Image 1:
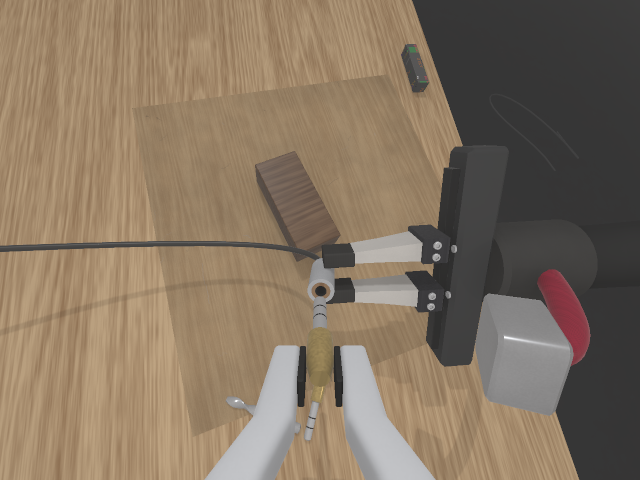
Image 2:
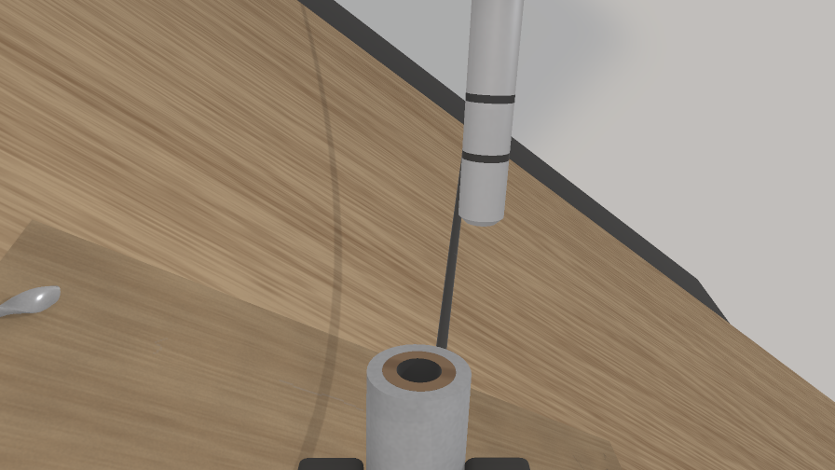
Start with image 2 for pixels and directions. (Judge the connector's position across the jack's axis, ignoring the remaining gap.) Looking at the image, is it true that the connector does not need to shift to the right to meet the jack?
Yes

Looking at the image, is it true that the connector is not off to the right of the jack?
No

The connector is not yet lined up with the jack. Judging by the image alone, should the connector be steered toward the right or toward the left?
Toward the left

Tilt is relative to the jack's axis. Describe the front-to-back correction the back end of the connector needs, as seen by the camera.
Leaning away from the camera

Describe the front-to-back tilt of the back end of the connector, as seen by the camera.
Leaning toward the camera

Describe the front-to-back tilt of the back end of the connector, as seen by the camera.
Leaning toward the camera
